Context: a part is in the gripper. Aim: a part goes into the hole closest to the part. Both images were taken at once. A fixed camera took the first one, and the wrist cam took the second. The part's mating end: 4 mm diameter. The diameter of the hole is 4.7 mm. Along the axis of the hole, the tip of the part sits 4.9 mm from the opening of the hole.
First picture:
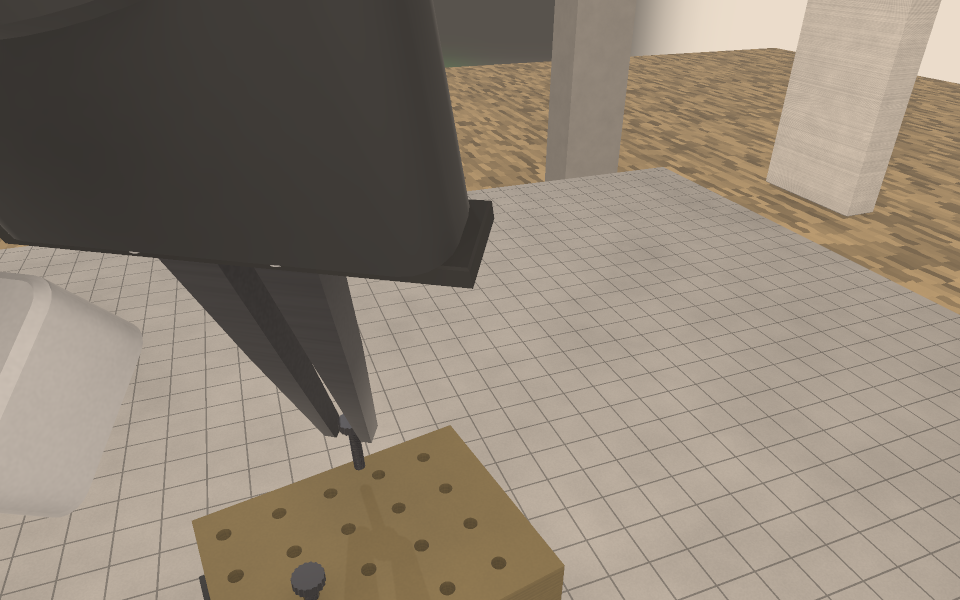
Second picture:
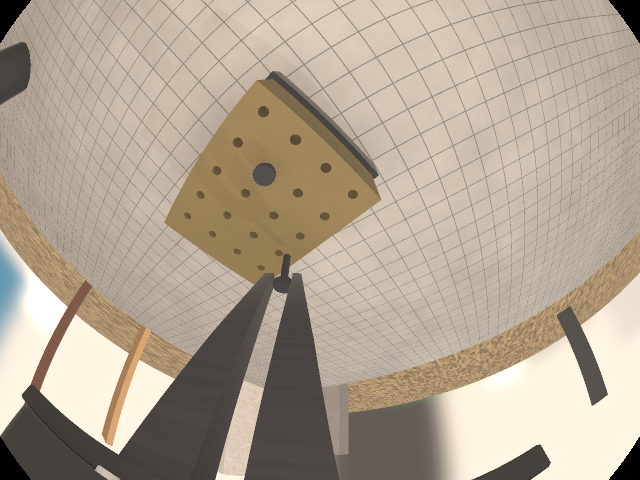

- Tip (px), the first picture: [359, 466]
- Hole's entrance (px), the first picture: [378, 474]
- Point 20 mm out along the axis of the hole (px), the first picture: [374, 431]
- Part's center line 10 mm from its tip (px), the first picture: [356, 445]
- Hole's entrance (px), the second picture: [278, 253]
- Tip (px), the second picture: [287, 256]
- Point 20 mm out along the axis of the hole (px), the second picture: [272, 280]
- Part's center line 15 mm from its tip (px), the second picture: [284, 277]
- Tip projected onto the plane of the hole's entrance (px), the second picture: [288, 250]
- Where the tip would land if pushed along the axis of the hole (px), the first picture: [361, 476]

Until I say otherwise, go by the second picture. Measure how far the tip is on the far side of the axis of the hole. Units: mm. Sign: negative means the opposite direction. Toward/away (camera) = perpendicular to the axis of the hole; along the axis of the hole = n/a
-3.9

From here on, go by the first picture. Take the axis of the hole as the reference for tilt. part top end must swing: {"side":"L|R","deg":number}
{"side":"R","deg":3}

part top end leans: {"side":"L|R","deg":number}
{"side":"L","deg":3}
